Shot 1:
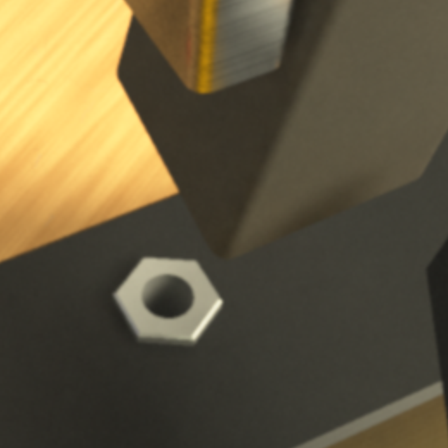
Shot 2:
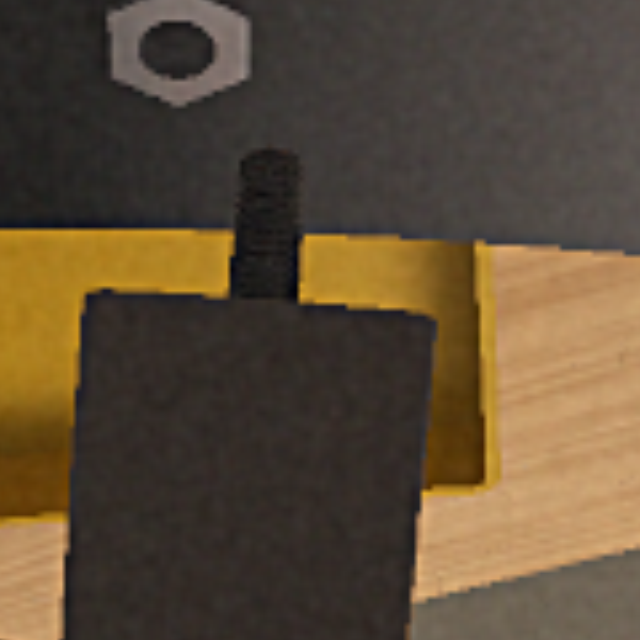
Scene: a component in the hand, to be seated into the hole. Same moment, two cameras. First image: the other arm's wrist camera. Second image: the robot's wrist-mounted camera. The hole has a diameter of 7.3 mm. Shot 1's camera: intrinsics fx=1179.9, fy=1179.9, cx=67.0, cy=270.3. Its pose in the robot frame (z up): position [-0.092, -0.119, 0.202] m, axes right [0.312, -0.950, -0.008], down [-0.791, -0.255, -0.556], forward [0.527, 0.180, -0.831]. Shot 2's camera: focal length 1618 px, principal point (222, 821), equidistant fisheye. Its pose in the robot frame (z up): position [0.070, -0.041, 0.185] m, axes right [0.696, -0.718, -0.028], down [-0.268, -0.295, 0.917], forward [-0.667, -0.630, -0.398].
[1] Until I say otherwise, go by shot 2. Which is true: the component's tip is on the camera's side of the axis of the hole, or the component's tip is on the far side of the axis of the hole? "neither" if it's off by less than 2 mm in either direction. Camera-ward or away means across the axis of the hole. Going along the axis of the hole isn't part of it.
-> neither
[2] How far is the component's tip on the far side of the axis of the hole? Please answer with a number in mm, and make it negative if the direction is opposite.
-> -0.9
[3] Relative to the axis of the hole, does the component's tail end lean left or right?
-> left
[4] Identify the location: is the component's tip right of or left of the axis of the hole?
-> right
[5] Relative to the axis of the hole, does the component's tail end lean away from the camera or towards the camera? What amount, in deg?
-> away, 13°
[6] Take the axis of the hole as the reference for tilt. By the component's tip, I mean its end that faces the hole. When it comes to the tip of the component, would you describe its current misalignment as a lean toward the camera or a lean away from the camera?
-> Toward
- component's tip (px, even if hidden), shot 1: (235, 196)
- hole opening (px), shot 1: (167, 296)
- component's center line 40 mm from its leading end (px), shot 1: (308, 22)
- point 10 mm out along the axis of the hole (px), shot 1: (172, 254)
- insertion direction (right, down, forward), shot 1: [0.01, 0.56, 0.83]
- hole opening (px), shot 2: (177, 50)
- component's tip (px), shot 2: (273, 165)
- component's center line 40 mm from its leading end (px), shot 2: (238, 604)
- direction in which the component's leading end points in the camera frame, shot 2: [0.08, -0.98, 0.18]
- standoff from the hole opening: 16.4 mm
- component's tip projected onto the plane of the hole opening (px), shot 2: (275, 46)
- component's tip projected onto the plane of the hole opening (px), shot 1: (222, 268)
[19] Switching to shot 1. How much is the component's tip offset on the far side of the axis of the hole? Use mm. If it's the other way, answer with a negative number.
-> 5.8
